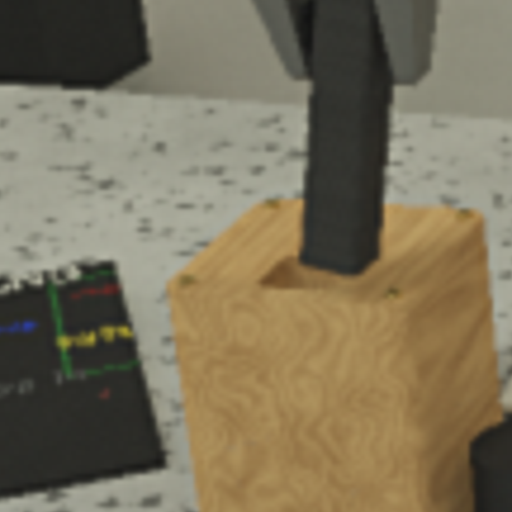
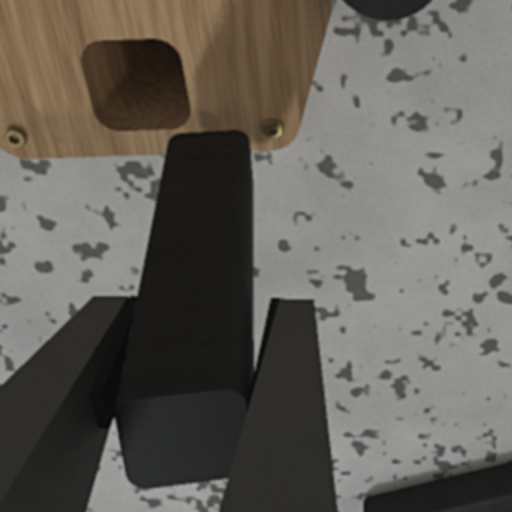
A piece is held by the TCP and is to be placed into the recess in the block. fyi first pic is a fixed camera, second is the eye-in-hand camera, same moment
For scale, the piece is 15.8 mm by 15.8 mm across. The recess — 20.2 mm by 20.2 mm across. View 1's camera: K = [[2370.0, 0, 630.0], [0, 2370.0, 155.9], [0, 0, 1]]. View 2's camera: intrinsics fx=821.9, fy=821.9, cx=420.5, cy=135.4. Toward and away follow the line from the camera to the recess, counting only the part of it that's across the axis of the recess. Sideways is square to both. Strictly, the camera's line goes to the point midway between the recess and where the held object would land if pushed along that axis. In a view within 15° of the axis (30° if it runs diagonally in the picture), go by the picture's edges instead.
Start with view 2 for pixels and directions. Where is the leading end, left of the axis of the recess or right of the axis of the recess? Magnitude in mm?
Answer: 20 mm right
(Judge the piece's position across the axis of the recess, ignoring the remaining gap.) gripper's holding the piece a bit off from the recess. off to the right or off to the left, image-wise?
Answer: to the right
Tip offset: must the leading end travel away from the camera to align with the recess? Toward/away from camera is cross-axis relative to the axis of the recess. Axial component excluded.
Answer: No
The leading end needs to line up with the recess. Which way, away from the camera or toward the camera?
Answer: Toward
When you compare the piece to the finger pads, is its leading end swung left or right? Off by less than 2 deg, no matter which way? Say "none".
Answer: Left
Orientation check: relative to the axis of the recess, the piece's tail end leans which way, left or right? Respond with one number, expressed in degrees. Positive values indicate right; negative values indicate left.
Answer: 8
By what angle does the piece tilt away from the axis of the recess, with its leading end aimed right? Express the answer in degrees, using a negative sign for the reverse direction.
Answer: -8
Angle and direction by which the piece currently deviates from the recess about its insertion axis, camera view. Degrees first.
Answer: 3° clockwise
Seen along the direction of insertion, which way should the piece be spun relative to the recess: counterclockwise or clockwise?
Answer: It should be spun counterclockwise.
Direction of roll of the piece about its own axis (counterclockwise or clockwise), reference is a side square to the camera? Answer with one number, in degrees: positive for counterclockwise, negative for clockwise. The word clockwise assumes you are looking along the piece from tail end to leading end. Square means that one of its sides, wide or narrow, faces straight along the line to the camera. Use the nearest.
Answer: 10
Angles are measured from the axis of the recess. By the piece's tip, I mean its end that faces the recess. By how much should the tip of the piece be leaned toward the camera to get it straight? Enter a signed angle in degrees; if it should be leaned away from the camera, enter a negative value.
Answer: 6°
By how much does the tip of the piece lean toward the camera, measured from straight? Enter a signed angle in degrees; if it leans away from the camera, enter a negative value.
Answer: -6°
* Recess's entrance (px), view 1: (307, 272)
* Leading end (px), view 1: (340, 259)
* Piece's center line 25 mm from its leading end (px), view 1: (346, 162)
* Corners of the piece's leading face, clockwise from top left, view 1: (294, 264), (324, 239), (384, 255), (355, 280)
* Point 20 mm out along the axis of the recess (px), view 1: (298, 196)
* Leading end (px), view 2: (211, 166)
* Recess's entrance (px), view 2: (136, 86)
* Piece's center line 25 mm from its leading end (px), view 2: (205, 235)
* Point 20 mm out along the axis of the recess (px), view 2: (103, 131)
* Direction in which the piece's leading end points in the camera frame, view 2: [-0.18, -0.45, 0.88]
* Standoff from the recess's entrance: 10 mm
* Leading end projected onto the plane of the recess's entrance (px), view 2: (222, 142)
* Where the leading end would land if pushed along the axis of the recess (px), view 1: (344, 298)
